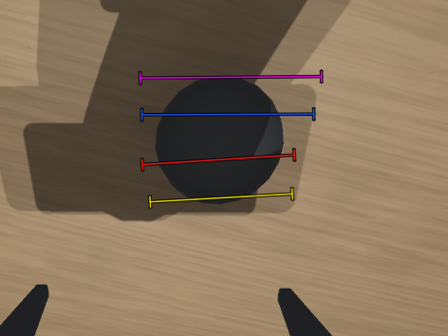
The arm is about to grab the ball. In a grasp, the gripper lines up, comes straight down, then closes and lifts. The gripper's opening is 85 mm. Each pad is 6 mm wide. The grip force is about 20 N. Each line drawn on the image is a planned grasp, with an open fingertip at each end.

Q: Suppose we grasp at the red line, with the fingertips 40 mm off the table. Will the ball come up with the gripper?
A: Yes.
